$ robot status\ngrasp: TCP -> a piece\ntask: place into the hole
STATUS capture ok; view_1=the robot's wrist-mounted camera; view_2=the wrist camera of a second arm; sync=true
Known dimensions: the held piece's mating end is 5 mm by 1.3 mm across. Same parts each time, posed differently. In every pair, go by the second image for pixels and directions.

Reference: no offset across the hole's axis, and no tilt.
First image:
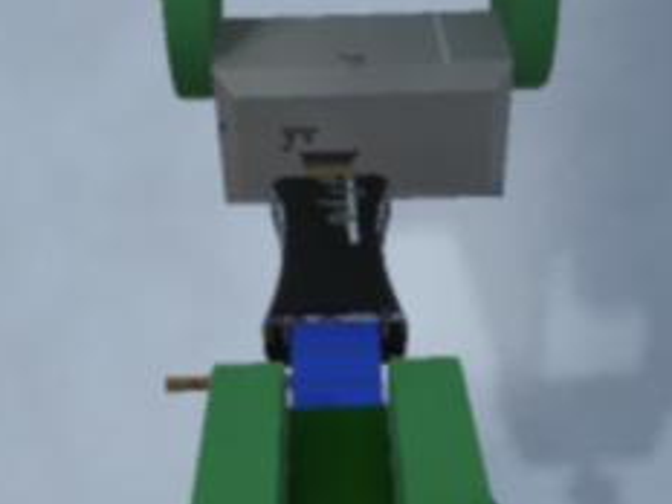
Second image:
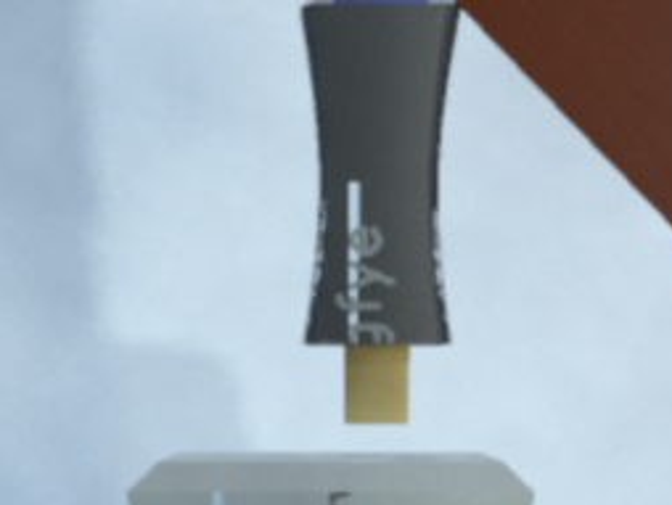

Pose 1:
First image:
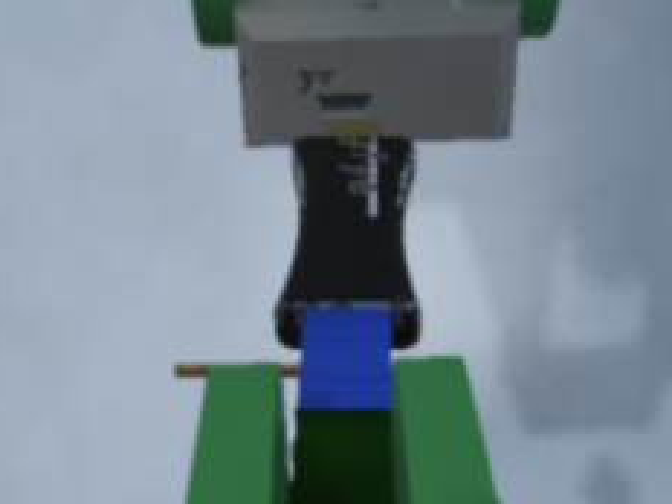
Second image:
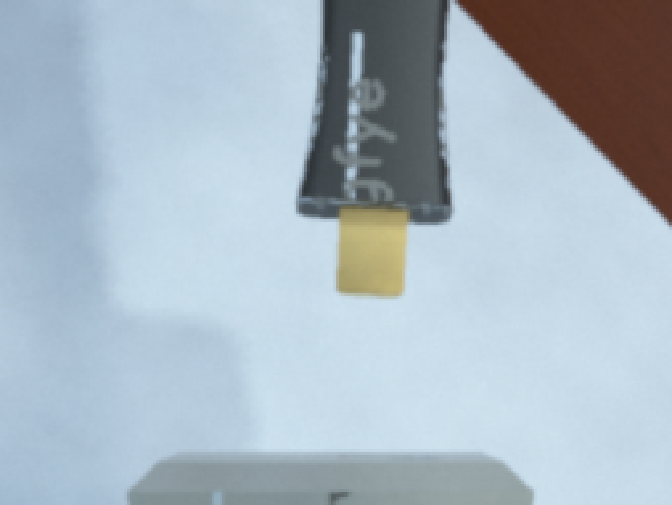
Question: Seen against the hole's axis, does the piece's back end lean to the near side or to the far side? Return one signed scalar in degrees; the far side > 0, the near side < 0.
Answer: 7
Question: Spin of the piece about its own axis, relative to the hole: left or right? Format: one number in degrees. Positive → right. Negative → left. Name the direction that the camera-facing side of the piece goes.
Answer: 0
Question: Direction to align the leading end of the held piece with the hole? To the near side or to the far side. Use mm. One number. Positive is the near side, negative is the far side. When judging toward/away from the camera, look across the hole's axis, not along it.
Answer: -2.6
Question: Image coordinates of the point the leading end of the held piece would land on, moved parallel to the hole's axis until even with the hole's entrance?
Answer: [367, 457]

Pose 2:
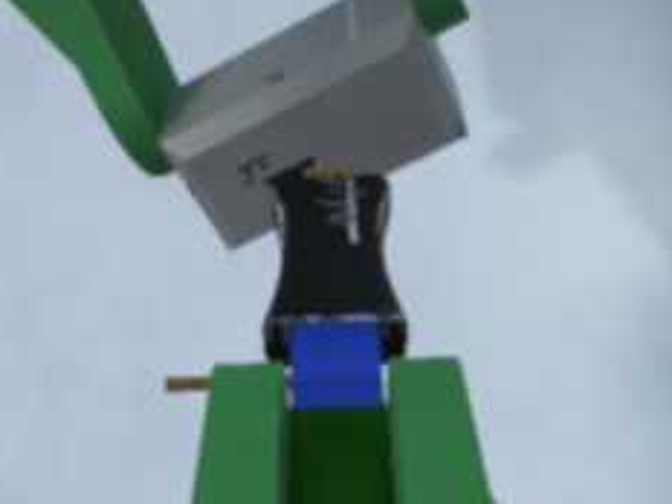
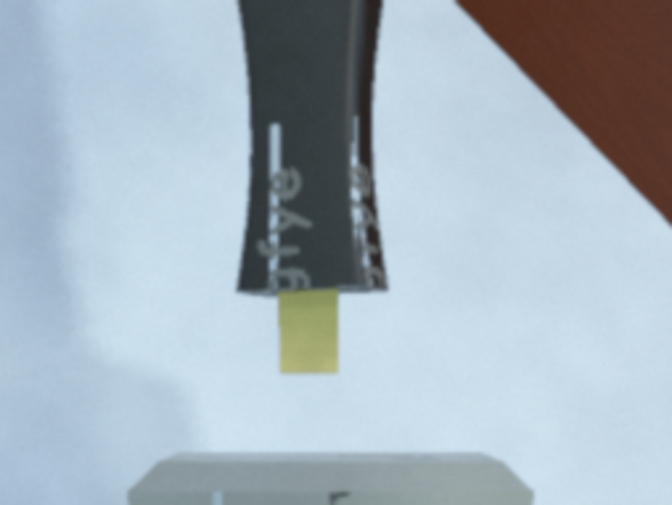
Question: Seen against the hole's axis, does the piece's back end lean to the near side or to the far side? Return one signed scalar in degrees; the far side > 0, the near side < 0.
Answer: 0
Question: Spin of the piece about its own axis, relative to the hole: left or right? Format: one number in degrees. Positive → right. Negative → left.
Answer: -26
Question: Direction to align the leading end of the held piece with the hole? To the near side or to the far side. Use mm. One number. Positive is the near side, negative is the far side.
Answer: -1.4
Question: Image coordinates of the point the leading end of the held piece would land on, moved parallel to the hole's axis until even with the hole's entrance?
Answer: [312, 456]

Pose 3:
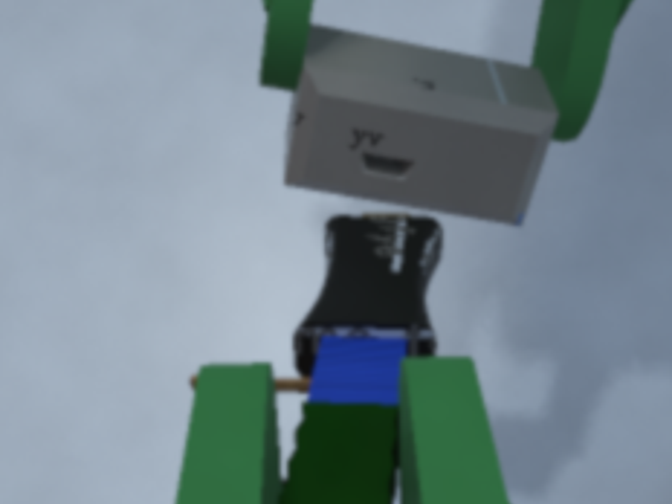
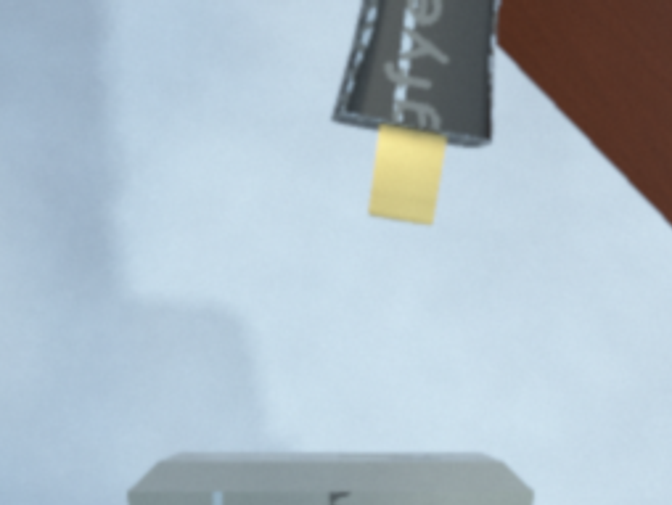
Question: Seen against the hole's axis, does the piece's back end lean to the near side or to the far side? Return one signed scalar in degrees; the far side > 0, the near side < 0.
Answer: -4
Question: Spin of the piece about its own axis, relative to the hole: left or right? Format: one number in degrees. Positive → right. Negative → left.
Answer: 13
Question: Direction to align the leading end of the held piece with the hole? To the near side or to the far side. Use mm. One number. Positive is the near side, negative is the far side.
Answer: -1.9
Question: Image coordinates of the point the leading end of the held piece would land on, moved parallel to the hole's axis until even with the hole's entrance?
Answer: [394, 456]

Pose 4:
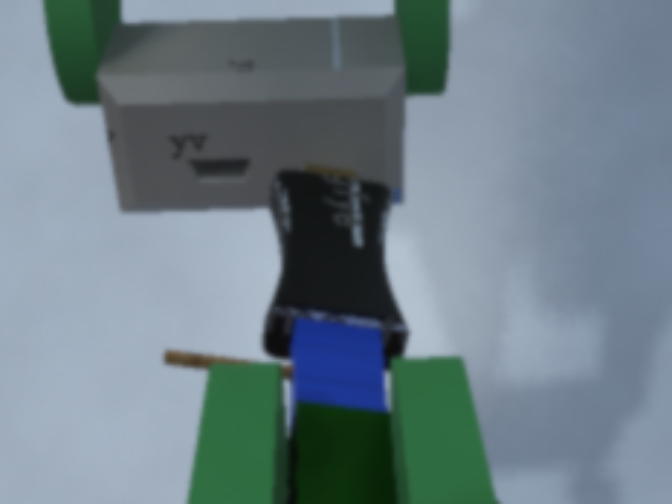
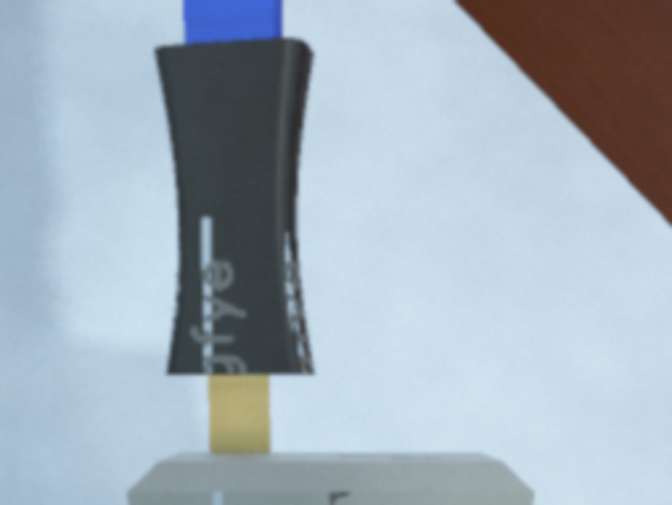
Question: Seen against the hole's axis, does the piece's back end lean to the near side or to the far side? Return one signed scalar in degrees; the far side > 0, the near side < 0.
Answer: 0
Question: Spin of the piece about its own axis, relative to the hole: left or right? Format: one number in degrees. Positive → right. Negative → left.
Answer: -11
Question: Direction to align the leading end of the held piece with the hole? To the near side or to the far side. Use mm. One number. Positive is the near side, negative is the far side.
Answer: 0.8
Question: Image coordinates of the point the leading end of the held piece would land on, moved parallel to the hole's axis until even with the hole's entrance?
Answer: [242, 454]

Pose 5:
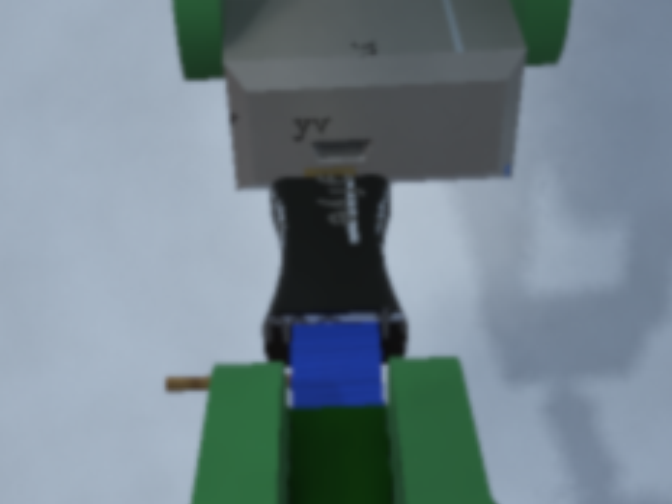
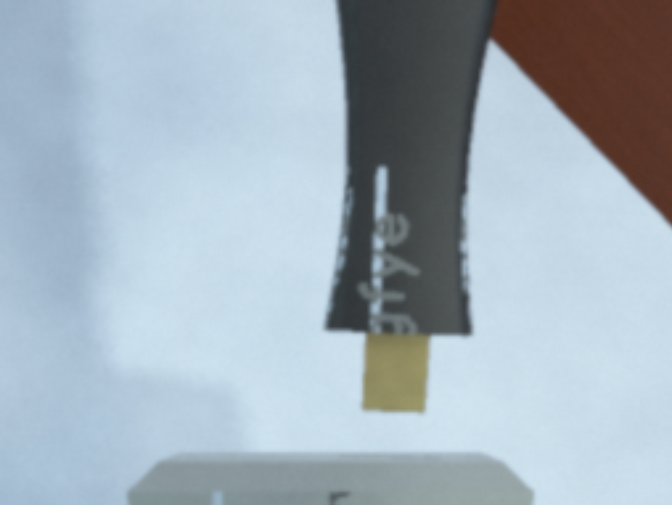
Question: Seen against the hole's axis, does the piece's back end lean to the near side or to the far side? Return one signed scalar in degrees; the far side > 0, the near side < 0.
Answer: -7
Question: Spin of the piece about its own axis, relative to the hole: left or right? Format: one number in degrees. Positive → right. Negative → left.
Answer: 0
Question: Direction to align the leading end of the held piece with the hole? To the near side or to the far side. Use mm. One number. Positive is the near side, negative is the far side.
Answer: 0.4
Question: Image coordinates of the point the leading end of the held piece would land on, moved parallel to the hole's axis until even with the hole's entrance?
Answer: [392, 454]
